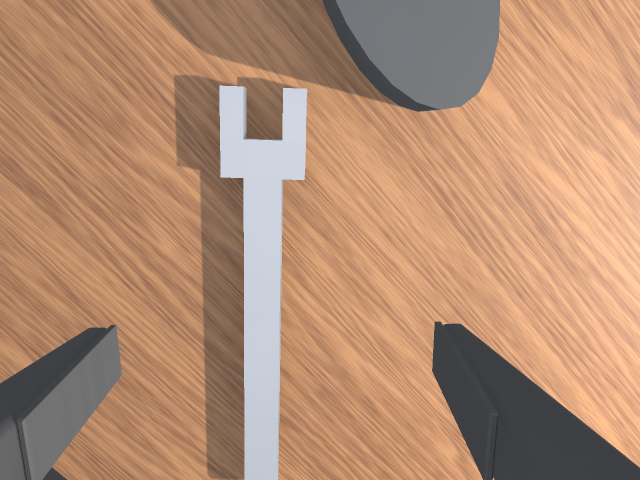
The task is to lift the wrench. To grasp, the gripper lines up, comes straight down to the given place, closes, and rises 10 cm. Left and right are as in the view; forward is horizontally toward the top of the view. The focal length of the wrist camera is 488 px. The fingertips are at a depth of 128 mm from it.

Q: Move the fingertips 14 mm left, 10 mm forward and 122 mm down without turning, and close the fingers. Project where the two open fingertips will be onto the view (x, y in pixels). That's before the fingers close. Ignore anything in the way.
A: [183, 220] and [347, 219]

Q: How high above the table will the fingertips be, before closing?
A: 15 mm

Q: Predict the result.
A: The fingers miss it, and close on air.
